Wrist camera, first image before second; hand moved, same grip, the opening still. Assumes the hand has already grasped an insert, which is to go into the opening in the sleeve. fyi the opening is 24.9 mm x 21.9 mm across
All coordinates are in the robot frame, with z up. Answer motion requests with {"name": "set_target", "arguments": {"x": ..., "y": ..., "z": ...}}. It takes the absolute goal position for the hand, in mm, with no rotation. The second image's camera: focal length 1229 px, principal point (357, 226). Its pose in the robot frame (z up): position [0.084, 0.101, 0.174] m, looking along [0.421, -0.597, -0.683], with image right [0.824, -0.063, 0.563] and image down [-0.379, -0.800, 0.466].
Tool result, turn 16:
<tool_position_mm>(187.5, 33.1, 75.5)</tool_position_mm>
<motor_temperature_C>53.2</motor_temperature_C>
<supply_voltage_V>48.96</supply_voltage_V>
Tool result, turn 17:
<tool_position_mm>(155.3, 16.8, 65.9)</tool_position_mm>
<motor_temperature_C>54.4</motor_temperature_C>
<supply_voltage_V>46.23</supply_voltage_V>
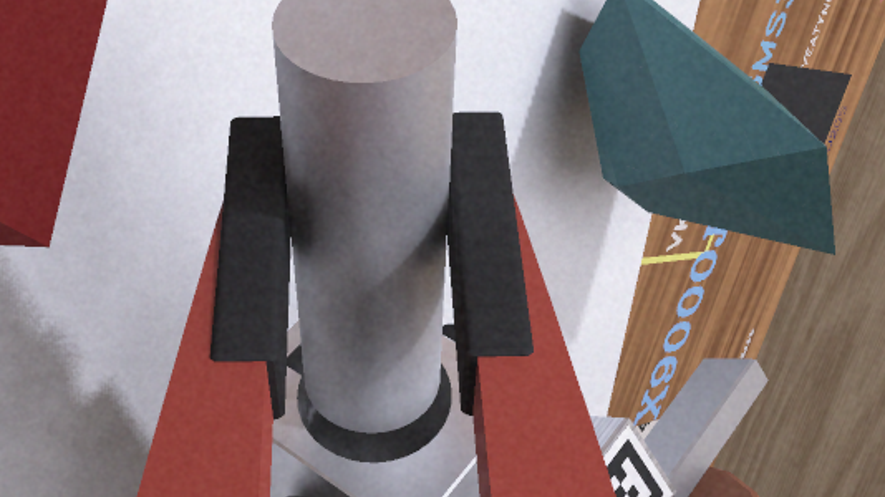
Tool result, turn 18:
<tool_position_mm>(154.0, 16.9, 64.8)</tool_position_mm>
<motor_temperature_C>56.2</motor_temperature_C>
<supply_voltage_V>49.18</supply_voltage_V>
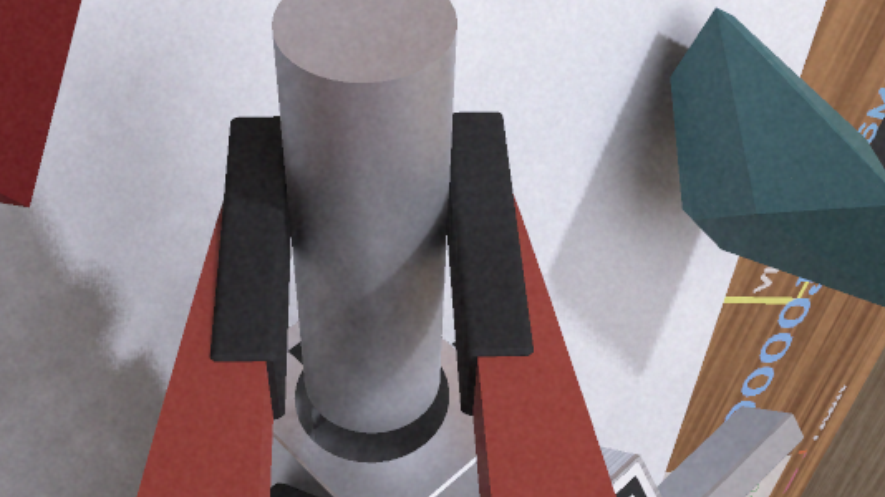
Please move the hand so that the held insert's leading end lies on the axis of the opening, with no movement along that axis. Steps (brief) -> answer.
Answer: Now at (154.0, 16.9, 64.8)
Move by (-1.3, -0.4, 1.6)
x: 154.0 - 1.3 = 152.7
y: 16.9 - 0.4 = 16.5
z: 64.8 + 1.6 = 66.4
So: {"name": "set_target", "arguments": {"x": 152.7, "y": 16.5, "z": 66.4}}
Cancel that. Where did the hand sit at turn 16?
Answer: (187.5, 33.1, 75.5)
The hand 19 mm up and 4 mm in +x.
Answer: {"name": "set_target", "arguments": {"x": 158.0, "y": 16.9, "z": 83.8}}
